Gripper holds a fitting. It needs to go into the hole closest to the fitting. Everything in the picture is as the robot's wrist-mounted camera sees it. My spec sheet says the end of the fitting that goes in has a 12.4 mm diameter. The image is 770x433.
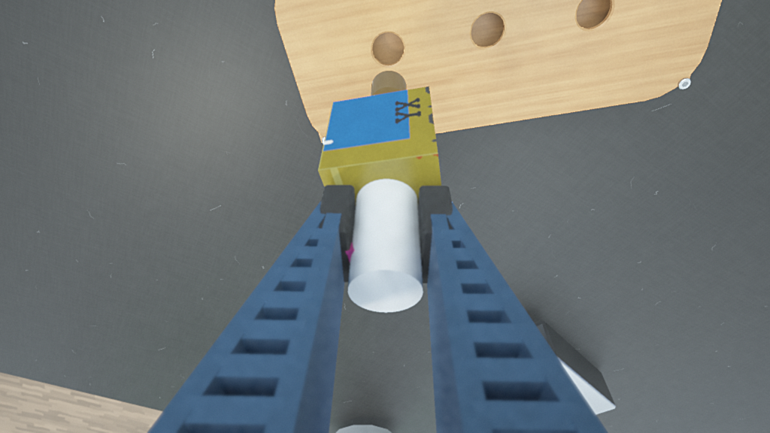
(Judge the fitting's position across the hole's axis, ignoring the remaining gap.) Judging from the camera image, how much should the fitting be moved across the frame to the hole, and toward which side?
0.8 mm toward the left
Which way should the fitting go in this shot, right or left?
It should go left.
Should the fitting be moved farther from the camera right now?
No
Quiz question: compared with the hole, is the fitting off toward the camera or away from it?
Away from it
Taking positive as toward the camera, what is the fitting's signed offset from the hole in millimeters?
-5.3 mm
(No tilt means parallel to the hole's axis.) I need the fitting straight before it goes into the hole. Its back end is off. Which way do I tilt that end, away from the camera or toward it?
Toward the camera.
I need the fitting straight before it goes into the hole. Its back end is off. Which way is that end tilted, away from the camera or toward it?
Away from the camera.
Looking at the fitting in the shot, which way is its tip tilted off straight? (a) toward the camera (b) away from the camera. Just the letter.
a
